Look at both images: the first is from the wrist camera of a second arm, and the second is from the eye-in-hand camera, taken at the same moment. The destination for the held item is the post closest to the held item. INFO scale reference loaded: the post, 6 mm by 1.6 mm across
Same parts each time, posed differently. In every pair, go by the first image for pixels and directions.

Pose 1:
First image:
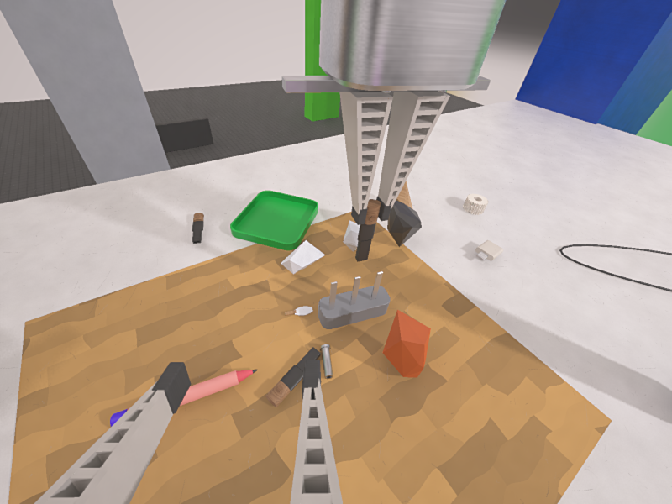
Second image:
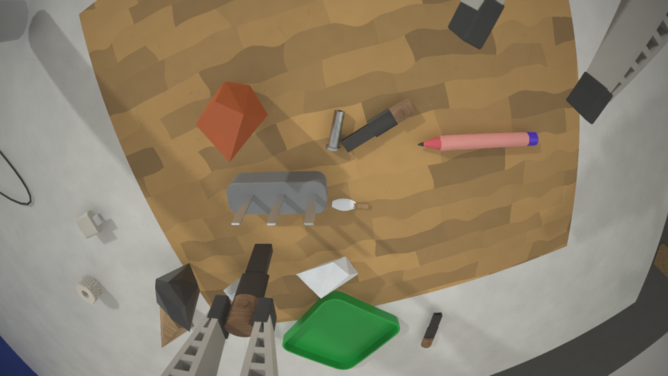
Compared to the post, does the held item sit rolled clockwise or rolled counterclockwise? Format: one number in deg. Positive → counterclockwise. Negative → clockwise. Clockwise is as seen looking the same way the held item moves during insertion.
0
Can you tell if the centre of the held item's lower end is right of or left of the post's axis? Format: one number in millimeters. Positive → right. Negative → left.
0.0
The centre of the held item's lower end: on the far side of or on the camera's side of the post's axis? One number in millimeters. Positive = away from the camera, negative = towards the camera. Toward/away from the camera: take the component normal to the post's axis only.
0.0
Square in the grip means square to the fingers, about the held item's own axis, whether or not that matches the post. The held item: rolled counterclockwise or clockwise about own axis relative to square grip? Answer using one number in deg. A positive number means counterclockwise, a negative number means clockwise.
0
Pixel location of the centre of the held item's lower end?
(361,259)
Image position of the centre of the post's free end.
(357,277)
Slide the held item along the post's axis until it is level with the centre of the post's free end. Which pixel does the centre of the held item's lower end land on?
(357,277)
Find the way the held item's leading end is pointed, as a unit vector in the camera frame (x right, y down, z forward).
[-0.08, 0.73, 0.68]
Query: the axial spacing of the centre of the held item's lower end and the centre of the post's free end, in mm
25.1

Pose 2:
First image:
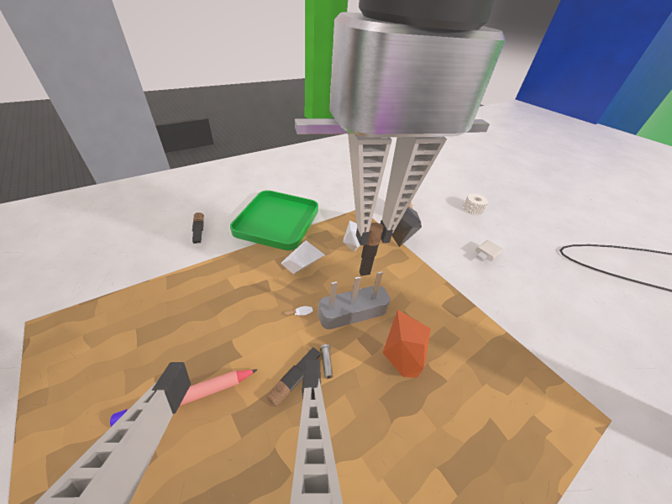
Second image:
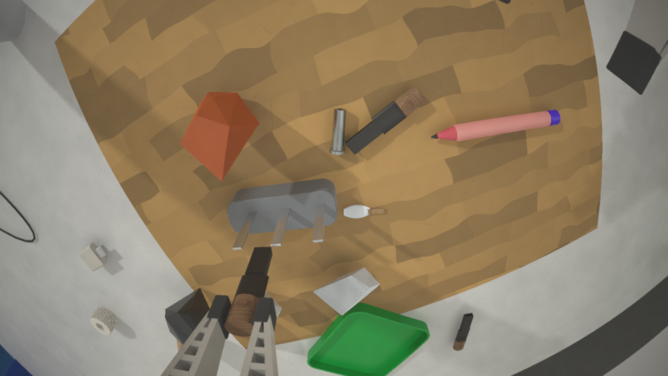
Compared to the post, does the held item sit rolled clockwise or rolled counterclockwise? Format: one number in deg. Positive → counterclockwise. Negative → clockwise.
-5
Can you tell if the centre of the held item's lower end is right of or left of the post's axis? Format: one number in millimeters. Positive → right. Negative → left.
+5.7
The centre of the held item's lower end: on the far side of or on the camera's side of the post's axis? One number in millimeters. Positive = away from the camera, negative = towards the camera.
+5.9
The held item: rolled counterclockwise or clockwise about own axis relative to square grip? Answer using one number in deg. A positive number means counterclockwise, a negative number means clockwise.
+2
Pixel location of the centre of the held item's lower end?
(364,273)
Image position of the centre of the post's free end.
(357,277)
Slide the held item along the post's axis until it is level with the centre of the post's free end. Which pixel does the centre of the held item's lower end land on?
(364,274)
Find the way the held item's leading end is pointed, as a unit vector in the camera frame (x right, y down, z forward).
[-0.08, 0.69, 0.72]
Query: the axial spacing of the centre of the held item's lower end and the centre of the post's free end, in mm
1.2

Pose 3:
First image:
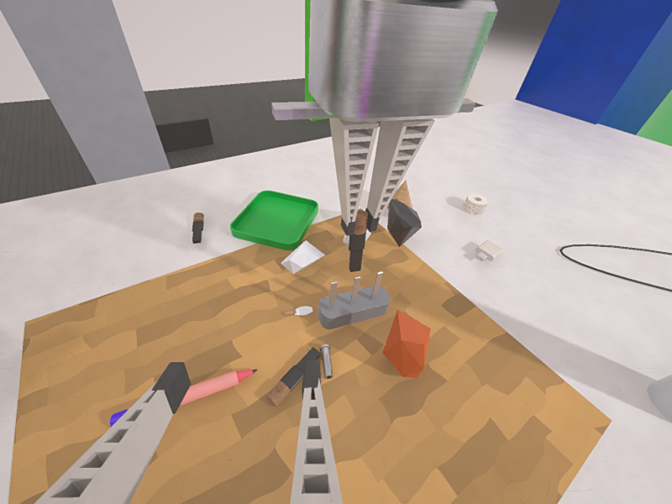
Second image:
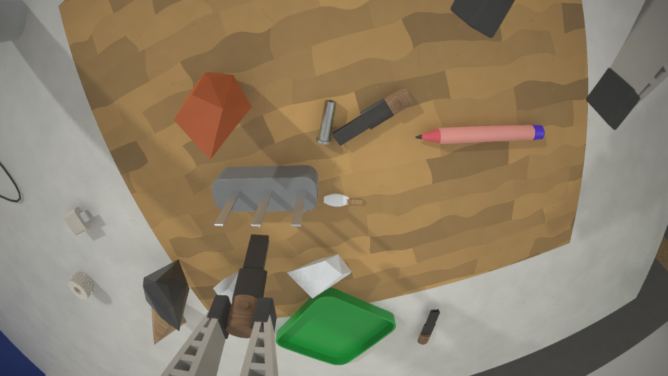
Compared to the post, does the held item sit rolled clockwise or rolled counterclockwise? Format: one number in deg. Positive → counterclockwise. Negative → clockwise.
-5
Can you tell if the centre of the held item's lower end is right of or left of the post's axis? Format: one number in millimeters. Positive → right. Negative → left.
-4.1
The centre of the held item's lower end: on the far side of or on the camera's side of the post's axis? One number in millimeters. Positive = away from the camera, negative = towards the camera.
-3.3
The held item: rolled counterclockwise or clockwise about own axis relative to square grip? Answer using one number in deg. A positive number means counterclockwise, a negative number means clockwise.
-5
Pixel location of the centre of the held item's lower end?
(354,269)
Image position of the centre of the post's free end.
(357,277)
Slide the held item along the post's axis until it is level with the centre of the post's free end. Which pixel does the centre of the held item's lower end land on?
(353,278)
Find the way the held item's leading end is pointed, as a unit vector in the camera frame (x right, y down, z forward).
[-0.02, 0.78, 0.62]
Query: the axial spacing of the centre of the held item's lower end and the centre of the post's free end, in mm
13.0
